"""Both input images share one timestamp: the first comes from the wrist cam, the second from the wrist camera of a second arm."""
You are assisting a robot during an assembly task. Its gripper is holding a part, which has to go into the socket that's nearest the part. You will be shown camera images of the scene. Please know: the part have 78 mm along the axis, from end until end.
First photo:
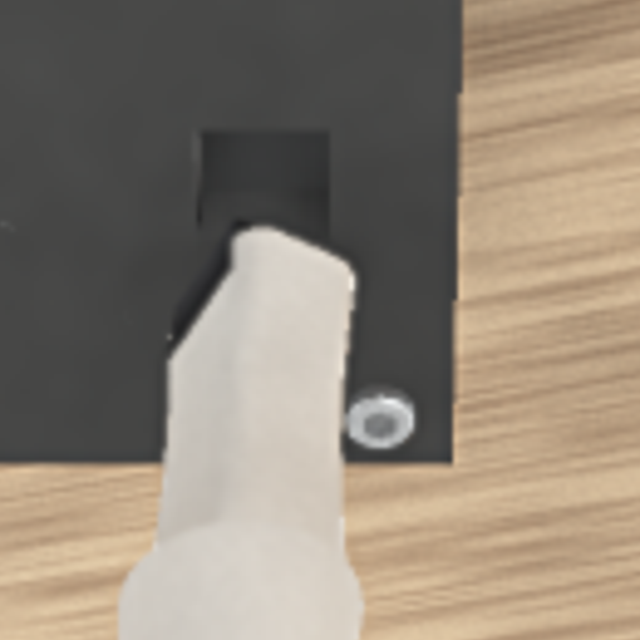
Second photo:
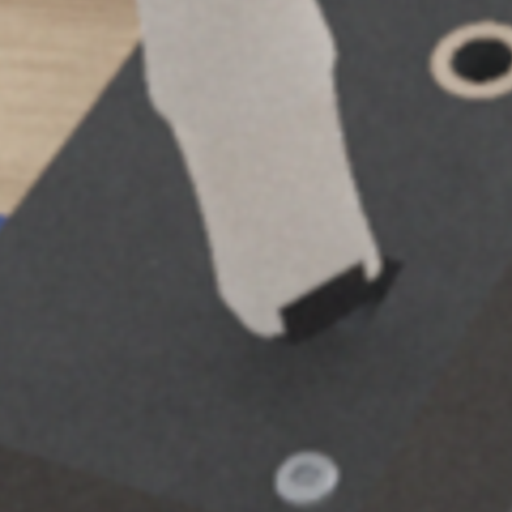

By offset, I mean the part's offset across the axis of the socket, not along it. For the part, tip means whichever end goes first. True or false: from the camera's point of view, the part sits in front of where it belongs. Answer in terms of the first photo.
False

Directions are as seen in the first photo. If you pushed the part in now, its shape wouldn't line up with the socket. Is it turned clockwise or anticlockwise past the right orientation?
It's turned clockwise past it.
